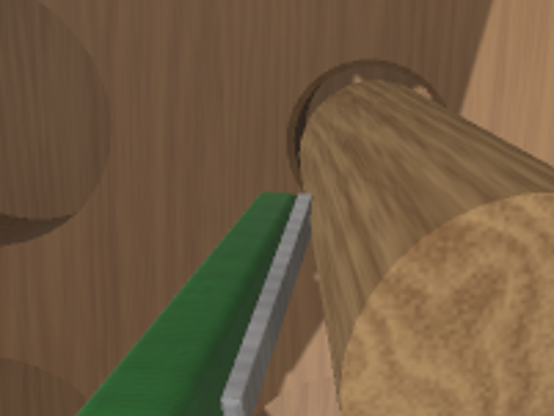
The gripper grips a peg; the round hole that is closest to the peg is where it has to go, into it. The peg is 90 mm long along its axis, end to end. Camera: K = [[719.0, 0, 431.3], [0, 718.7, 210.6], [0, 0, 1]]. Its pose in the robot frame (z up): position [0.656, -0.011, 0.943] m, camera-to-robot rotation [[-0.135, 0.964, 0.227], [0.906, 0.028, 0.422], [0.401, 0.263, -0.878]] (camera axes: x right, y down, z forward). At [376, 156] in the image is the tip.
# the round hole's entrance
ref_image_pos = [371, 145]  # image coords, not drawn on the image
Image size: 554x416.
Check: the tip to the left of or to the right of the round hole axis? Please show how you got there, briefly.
Tip at [376, 156], round hole at [371, 145]
Gap along the axis ≈ 5.7 mm
Pushed straight in, it lands at [377, 151]
Its miss has a component of 5.6 px right
Scale that way ≈ 5.01 px/mm
Offset = 5.6 / 5.01 = 1.1 mm
Answer: Right
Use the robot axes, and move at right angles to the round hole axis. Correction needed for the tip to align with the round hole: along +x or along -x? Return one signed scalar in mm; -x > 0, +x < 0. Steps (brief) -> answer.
Move right ≈ -1.1 mm, along [-0.14, 0.93, 0.35]
Move toward the bottom of the picture ≈ -1.3 mm, along [0.99, 0.13, 0.03]
x: -1.1 × -0.14 + -1.3 × 0.99 = -1.1 mm
Answer: 1.1
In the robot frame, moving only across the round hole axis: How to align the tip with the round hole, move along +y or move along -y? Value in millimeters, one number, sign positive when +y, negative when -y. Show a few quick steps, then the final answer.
Move right ≈ -1.1 mm, along [-0.14, 0.93, 0.35]
Move toward the bottom of the picture ≈ -1.3 mm, along [0.99, 0.13, 0.03]
y: -1.1 × 0.93 + -1.3 × 0.13 = -1.2 mm
Answer: -1.2
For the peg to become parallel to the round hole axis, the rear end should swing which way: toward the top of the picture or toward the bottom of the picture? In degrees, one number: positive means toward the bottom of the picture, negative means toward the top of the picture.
0
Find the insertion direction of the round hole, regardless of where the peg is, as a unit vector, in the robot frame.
[-0.02, 0.35, -0.94]
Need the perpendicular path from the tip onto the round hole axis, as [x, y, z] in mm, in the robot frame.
[-1.1, -1.2, -0.4]
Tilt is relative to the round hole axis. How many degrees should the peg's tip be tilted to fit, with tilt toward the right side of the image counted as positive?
9°
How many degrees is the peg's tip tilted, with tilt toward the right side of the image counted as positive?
-9°
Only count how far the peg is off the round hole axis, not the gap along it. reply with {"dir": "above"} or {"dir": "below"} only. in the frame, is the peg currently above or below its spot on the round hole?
{"dir": "below"}
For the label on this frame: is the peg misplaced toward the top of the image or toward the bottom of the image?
Bottom
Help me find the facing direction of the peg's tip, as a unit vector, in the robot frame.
[-0.01, 0.21, -0.98]
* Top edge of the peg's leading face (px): [375, 80]
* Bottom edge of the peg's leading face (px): [377, 229]
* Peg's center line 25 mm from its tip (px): [397, 186]
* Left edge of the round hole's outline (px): [293, 146]
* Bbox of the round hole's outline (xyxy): [293, 66, 448, 219]
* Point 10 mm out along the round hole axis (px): [369, 154]
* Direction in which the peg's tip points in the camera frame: [-0.21, -0.26, 0.94]
